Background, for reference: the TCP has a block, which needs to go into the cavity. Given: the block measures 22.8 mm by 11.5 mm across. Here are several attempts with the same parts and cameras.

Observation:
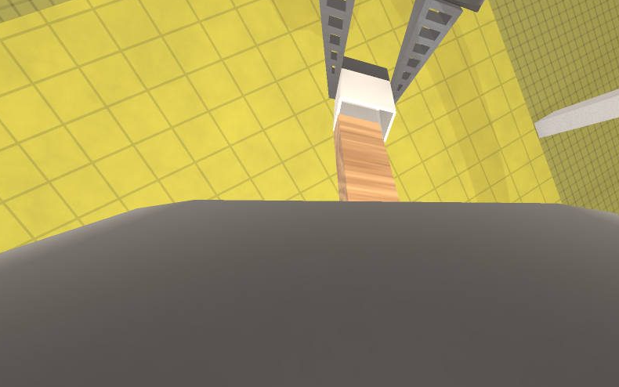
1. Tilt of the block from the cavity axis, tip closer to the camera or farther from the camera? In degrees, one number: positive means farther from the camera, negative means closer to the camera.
-1

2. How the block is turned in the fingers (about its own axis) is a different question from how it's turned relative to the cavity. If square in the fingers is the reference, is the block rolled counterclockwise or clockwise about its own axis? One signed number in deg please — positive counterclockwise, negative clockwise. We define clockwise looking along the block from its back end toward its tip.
-19

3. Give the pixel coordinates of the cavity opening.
(364, 121)

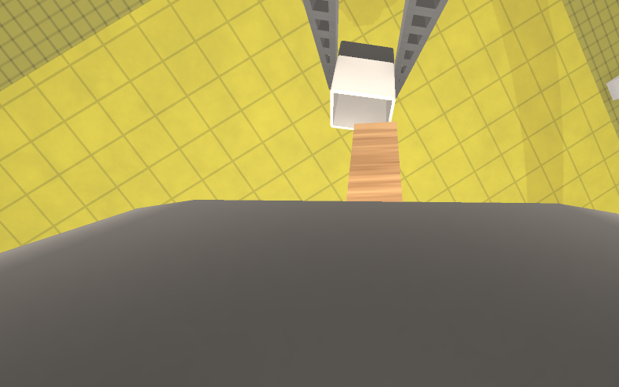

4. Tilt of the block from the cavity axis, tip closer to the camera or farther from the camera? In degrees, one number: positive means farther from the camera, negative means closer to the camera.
5

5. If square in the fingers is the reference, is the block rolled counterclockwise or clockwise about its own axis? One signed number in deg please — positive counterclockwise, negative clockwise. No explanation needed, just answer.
4

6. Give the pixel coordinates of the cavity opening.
(361, 113)

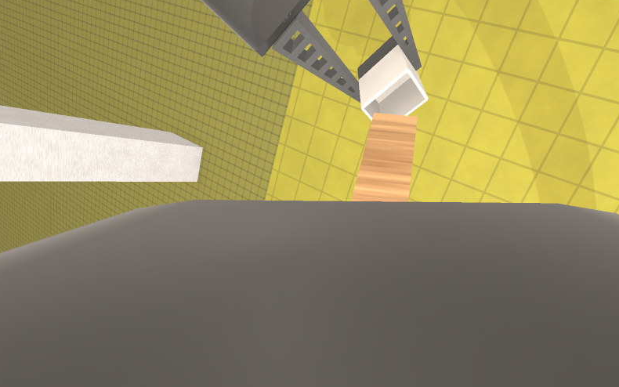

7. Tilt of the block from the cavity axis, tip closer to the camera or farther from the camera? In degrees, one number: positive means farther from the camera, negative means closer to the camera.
-1

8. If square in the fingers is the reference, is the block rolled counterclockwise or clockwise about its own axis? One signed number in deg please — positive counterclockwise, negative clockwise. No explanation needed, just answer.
0

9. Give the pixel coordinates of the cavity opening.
(394, 103)

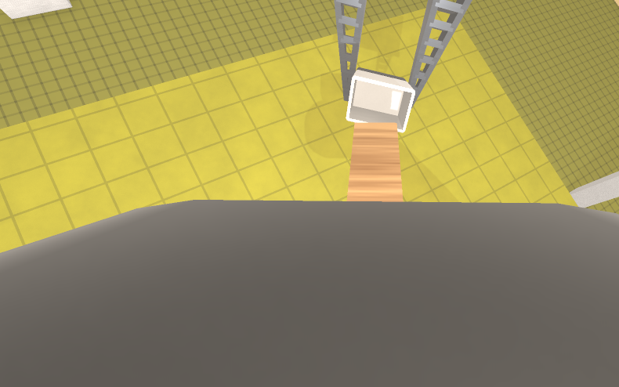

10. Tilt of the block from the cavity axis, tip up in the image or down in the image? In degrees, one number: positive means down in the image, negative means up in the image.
-17

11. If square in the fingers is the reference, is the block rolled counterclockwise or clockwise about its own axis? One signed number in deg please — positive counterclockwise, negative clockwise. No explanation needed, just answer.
0

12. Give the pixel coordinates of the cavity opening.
(379, 105)

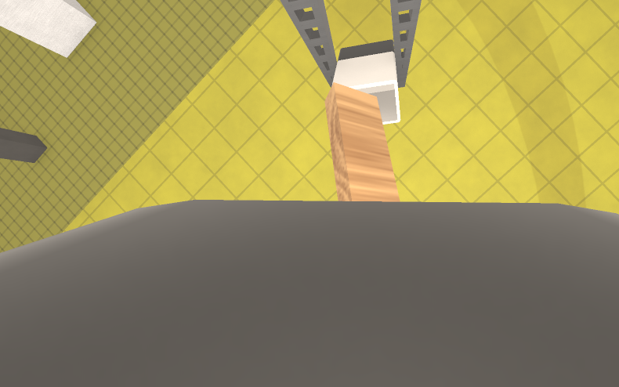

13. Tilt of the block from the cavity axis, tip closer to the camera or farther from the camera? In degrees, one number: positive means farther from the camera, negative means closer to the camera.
-17

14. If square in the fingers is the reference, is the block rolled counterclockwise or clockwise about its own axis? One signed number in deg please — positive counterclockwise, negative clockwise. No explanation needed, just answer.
-30

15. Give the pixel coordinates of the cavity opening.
(366, 107)

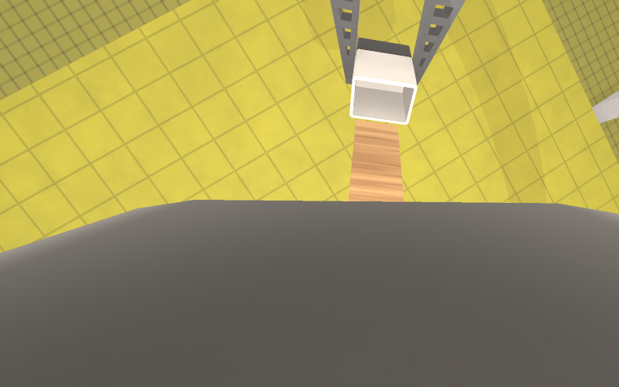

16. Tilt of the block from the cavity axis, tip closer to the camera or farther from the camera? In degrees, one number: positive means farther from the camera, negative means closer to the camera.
0

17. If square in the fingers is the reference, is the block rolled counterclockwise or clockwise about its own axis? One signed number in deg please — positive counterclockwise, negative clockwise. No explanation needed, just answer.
-8

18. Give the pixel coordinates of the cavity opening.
(382, 102)

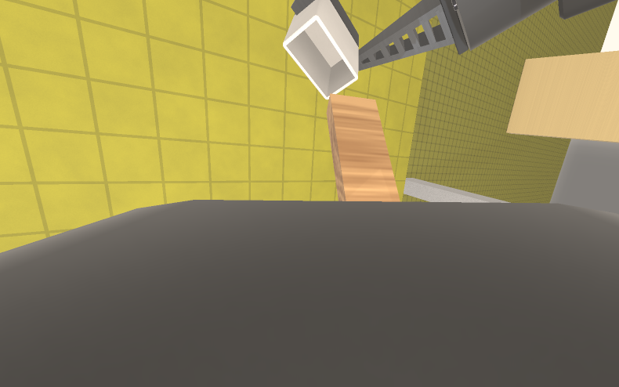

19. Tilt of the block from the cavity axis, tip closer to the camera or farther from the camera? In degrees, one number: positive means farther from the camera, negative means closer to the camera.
-10

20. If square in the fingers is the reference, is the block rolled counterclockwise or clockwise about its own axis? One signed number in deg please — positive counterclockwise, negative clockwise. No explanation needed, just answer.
-17

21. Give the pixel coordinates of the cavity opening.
(322, 62)

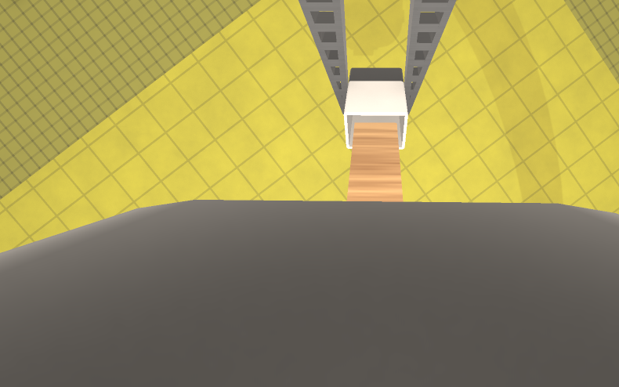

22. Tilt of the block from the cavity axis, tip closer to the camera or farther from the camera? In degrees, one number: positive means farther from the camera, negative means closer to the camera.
0

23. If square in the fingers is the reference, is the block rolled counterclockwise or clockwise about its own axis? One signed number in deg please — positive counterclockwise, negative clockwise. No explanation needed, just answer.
0

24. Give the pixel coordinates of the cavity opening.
(375, 132)
